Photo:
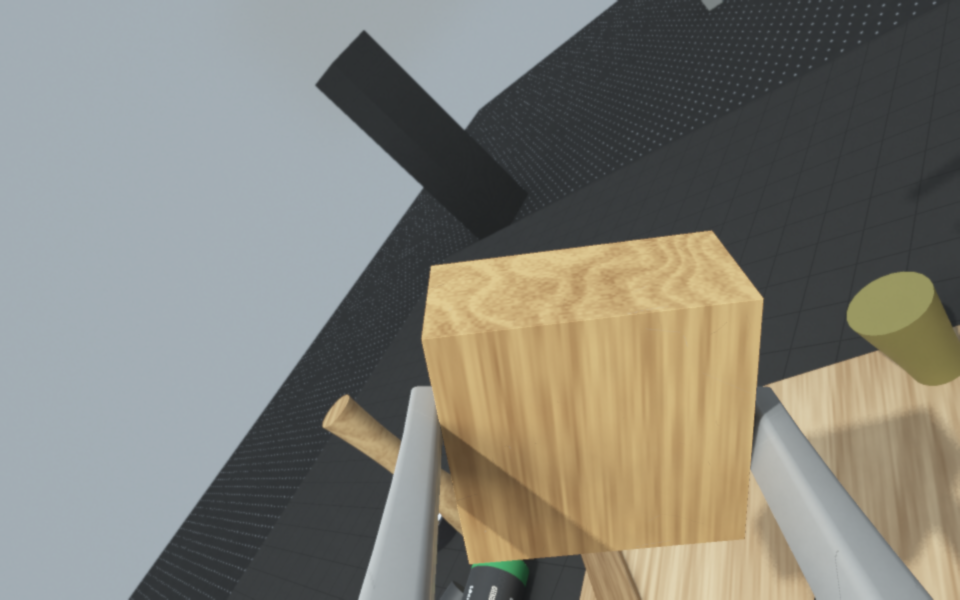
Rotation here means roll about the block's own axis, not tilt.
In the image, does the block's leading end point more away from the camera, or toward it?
away

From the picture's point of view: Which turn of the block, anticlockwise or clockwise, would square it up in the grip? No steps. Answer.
clockwise

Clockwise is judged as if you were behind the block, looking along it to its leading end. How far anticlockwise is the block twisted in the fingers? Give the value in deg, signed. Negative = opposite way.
+8

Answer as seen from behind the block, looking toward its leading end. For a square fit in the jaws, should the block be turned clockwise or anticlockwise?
clockwise

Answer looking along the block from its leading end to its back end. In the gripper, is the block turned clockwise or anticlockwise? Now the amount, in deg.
clockwise, 8°
